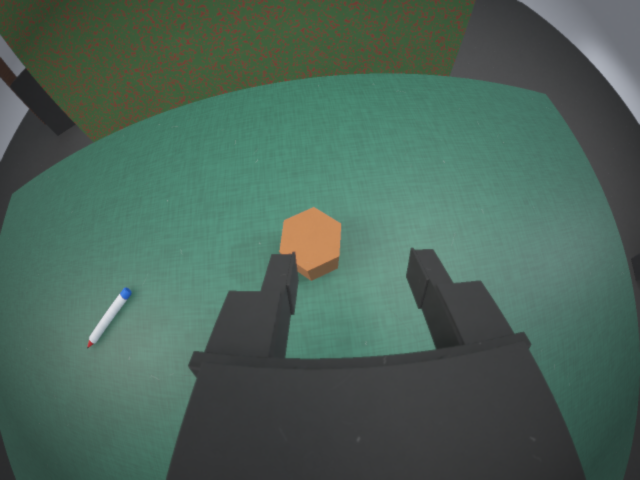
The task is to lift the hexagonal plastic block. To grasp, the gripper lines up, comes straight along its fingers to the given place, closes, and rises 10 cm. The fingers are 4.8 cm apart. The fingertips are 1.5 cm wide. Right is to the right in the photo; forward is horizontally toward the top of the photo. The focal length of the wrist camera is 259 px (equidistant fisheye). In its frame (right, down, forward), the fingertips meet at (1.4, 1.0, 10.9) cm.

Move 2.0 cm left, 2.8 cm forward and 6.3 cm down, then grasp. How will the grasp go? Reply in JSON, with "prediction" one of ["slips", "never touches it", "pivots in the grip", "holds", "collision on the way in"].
{"prediction": "holds"}

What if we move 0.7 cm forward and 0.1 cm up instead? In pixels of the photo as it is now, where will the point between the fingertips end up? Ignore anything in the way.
(353, 247)

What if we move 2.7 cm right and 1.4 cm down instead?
(405, 270)

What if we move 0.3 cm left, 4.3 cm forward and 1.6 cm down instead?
(343, 193)

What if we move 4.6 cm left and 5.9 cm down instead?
(275, 286)
